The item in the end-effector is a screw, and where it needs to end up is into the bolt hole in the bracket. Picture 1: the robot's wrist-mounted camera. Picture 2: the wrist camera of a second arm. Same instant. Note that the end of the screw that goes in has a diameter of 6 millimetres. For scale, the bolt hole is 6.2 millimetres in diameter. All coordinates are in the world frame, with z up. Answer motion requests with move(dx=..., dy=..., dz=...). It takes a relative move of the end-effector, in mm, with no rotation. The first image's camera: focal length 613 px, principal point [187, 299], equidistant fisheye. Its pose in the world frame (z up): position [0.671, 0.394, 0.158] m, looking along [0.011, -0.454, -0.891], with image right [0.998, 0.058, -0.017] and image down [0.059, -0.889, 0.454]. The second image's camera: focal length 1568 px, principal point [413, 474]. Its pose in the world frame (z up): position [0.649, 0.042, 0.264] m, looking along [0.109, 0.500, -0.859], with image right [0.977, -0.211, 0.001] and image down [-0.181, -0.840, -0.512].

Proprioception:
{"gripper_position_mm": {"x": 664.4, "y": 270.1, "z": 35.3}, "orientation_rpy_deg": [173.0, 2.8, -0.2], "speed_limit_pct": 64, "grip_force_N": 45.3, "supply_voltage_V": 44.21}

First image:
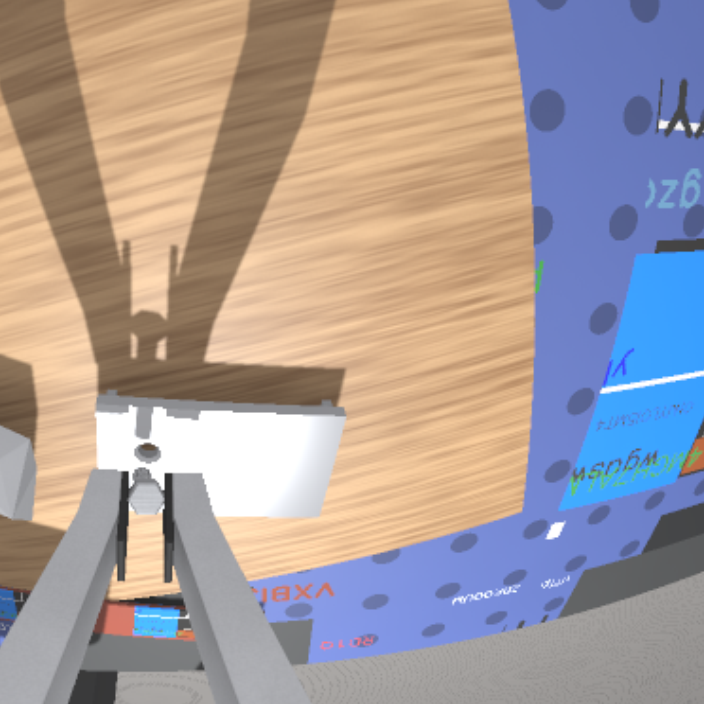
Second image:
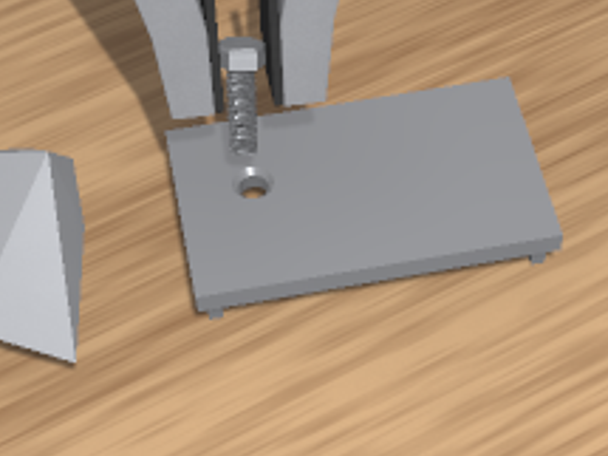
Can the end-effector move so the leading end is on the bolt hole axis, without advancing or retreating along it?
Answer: move(dx=1.1, dy=0.3, dz=0.0)
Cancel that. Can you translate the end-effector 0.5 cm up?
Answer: move(dx=0.0, dy=0.0, dz=5.0)
